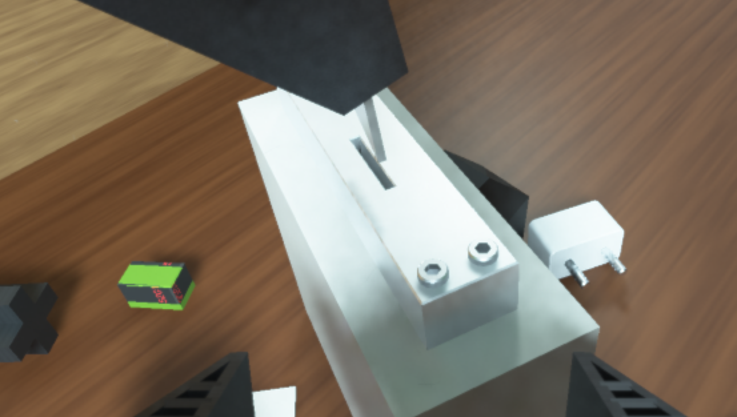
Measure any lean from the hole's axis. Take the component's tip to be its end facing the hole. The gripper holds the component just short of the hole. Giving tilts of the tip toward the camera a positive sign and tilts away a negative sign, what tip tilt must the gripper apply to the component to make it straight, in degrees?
+7°

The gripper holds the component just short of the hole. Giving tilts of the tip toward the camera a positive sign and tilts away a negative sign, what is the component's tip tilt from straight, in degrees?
-7°

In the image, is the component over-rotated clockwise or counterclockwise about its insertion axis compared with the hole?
clockwise

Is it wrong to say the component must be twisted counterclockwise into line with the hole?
No

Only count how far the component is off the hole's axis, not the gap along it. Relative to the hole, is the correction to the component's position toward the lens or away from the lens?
Away from the lens

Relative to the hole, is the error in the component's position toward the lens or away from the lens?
Toward the lens

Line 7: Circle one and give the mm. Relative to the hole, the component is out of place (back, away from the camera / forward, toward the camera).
Forward, toward the camera, 1.3 mm

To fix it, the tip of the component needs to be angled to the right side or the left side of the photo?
It needs to be angled to the left side.

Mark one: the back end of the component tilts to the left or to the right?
left
